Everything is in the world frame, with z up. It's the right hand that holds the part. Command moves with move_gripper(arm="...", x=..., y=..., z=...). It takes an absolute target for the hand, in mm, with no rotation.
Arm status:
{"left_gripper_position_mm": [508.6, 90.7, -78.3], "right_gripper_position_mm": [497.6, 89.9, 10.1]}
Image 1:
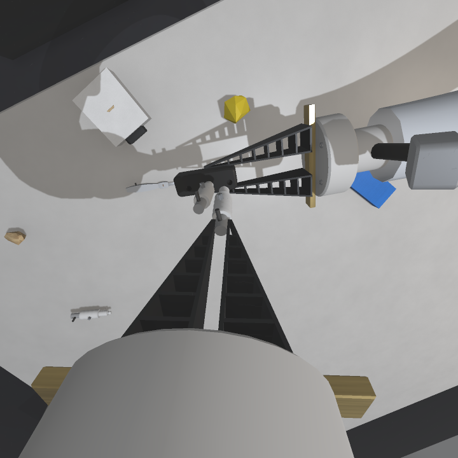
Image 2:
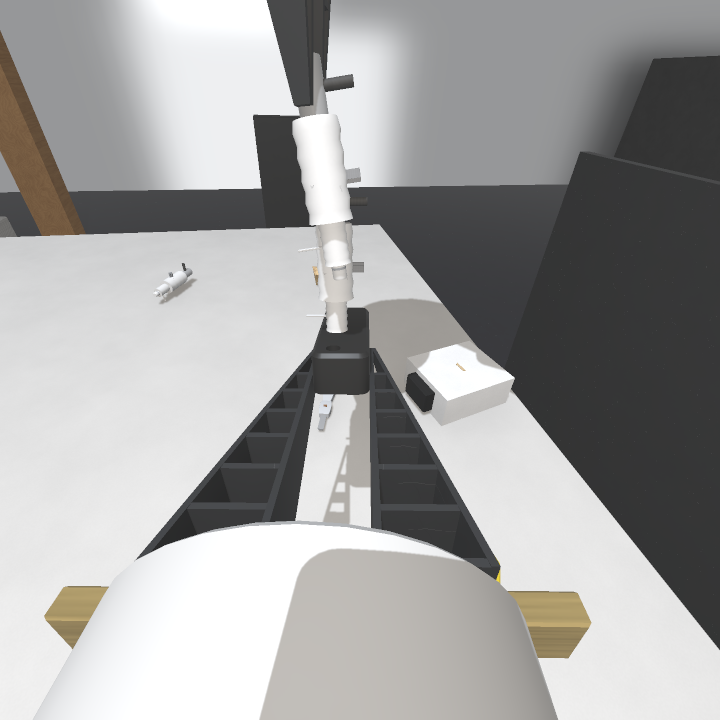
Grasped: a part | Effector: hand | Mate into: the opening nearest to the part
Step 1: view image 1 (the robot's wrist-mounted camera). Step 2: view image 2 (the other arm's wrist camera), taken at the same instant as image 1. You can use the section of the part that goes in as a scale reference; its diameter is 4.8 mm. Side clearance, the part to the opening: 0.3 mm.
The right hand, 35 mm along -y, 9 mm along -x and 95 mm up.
move_gripper(arm="right", x=488.6, y=54.9, z=105.1)
